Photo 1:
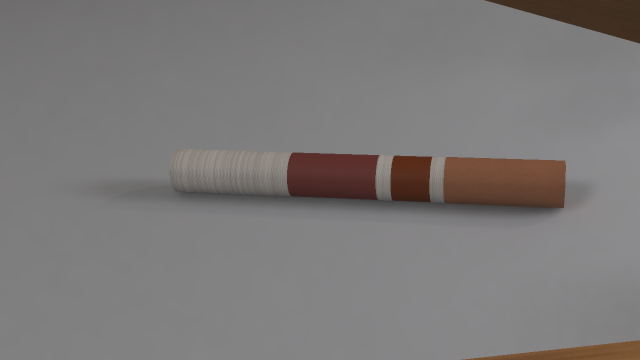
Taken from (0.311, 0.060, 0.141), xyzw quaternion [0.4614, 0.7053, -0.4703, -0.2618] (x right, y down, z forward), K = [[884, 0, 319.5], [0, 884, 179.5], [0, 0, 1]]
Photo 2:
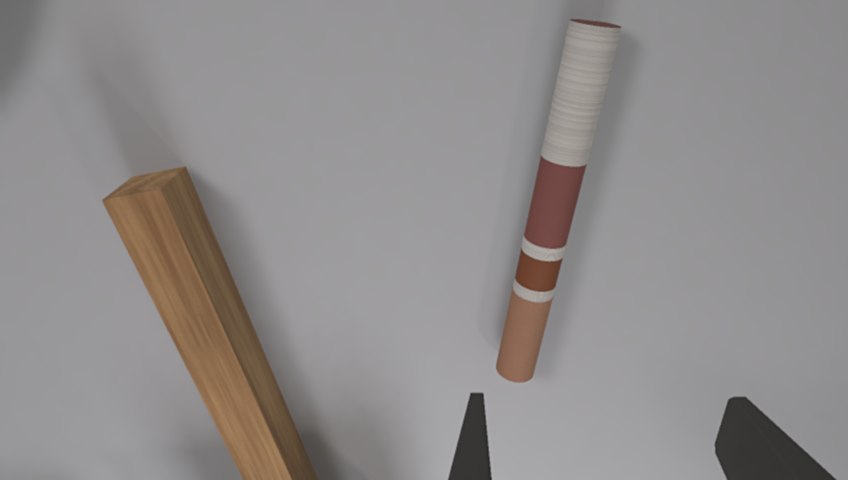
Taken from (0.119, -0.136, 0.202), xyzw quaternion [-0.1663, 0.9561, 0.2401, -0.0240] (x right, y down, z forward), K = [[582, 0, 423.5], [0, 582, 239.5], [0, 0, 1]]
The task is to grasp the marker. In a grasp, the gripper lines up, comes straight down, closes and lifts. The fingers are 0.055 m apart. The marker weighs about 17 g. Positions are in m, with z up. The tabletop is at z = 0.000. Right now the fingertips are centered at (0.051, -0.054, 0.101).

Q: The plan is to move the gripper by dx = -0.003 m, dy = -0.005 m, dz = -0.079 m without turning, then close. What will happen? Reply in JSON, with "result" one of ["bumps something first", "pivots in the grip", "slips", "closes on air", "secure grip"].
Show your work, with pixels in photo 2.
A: Open fingertips: (482, 244) and (642, 245)
Their height above the table: 0.022 m
Way in: clear.
Between the pads: nothing. They close 0.006 m short of it.
Answer: {"result": "closes on air"}
